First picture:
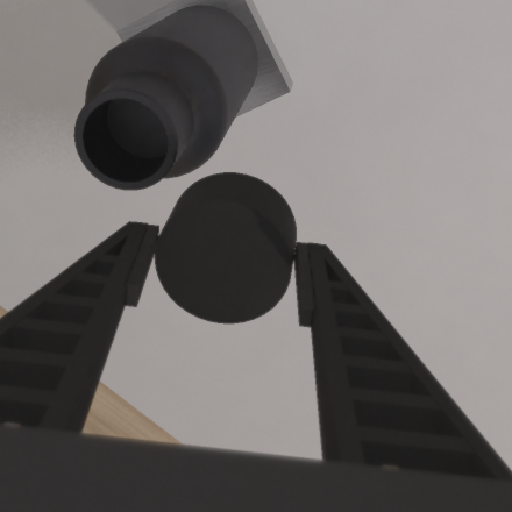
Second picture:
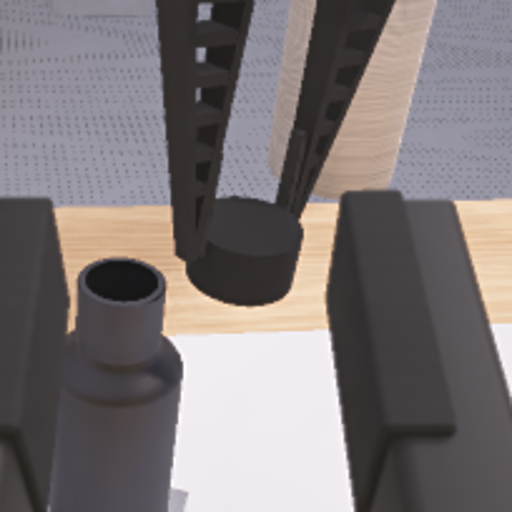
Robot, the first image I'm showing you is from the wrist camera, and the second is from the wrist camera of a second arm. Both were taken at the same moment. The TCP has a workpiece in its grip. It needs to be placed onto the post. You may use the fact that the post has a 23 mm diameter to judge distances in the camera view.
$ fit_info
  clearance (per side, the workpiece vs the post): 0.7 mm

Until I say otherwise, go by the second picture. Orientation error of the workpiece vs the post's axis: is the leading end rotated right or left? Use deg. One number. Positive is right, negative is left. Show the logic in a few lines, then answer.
Leading end at (238, 275)
10 mm back along its center line: (244, 242)
If it were straight, that would be at (243, 242)
The difference has a component of 1.4 px right
At about 3.97 px/mm, that's 1.4 / 3.97 = 0.4 mm
Its tail end leans asin(0.4 / 10) = 2° that way, so its leading end points left
Answer: -2
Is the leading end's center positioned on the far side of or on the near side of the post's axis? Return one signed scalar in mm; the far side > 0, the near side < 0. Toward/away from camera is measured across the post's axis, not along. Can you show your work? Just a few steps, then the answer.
The second picture: leading end at (238, 275), post at (121, 280)
The first picture: leading end at (233, 231), post at (125, 141)
Let g be the gap along the axis, d the offset away from the second picture's camera, and s the offset to the right in the second picture
s ≈ 29.7 mm
In the second picture it looks 3.2 mm out along the axis: 0.83 g + 0.56 d - 0.04 s = 3.2
In the first picture it looks -2.2 mm out along the axis: 0.4 g - 0.91 d + 0.13 s = -2.2
Solving: g = 0.6 mm, d = 6.9 mm
Answer: 6.9
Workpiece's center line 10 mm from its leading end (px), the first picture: (226, 251)
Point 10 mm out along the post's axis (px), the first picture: (111, 155)
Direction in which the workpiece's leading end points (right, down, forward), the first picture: [0.12, -0.37, 0.92]
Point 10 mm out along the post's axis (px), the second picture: (123, 247)
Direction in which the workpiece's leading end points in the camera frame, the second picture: [-0.09, 0.81, 0.58]
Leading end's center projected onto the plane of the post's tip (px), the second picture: (238, 277)
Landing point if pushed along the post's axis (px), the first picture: (233, 229)
